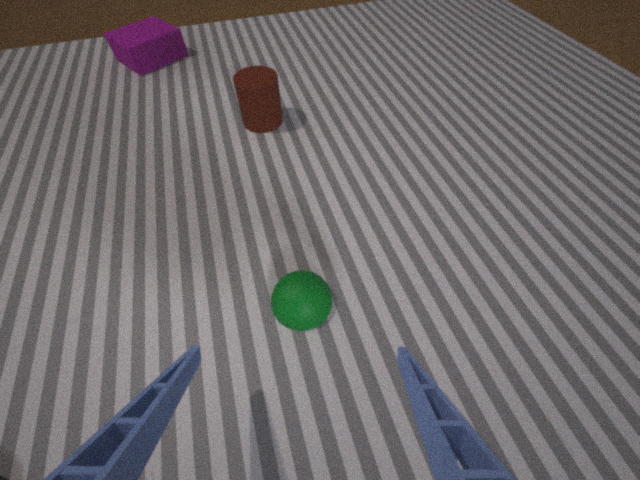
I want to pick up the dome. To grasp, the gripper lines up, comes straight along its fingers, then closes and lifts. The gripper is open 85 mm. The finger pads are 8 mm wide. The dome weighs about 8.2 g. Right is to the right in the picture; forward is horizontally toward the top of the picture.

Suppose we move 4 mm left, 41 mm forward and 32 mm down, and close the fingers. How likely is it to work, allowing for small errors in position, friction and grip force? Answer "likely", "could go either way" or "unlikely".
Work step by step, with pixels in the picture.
Open fingertips: (226, 297) and (370, 298)
Their height above the table: 7 mm
Way in: clear.
The fingers overlap it by 13 mm from their tips.
Width at the pads: 35 mm
Once gripped, the pads press on it about 20° from head-on.
Weight: about 8.2 g
Center of mass: (301, 295)
The pads can hold that.
Answer: likely

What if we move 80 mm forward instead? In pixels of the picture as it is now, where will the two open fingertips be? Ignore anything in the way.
(230, 211) and (377, 211)

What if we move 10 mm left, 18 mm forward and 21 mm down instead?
(201, 327) and (364, 328)

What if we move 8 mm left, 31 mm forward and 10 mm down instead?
(204, 297) and (369, 298)

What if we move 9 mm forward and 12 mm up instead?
(196, 321) and (400, 322)
